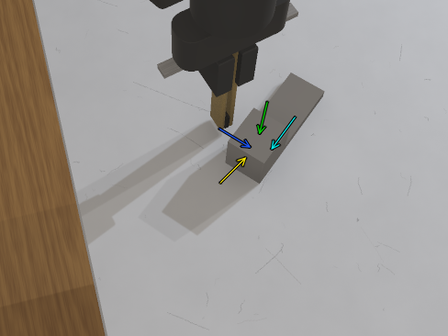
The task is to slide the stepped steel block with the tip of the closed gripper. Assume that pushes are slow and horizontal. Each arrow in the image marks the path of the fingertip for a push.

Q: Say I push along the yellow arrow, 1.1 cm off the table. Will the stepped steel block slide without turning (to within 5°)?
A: Yes.
